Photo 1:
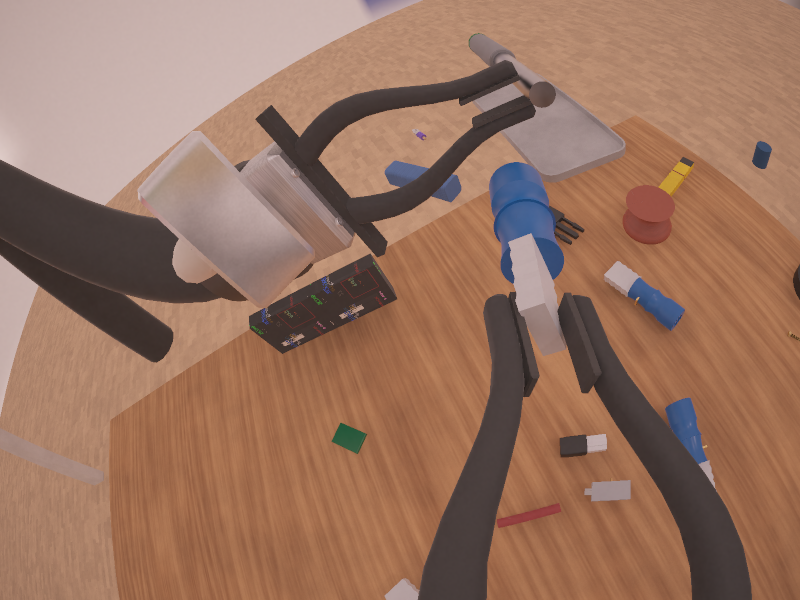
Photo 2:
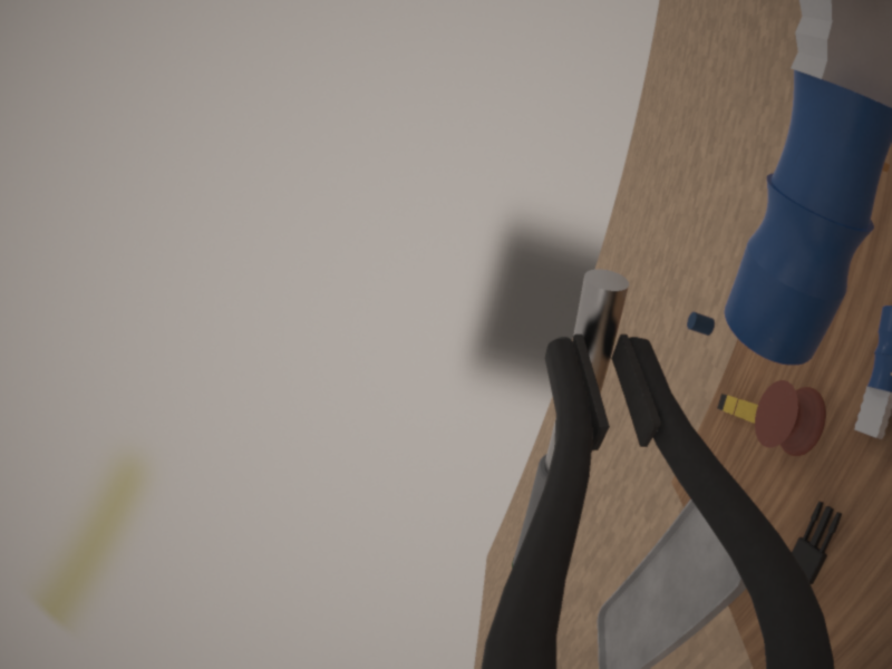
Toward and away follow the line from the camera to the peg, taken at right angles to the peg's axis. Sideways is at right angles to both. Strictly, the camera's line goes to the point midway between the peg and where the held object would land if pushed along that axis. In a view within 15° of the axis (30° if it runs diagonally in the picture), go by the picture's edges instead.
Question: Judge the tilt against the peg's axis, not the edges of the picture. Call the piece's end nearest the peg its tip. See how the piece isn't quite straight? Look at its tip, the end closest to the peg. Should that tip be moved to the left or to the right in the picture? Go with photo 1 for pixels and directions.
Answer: Left

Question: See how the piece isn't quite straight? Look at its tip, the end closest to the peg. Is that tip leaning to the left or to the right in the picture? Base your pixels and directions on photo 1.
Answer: Right

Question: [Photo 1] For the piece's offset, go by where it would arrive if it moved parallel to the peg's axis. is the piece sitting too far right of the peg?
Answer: no

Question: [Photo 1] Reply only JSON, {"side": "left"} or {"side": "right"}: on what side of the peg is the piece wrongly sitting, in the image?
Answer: {"side": "left"}

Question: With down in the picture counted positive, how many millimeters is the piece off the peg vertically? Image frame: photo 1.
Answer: 38.2 mm
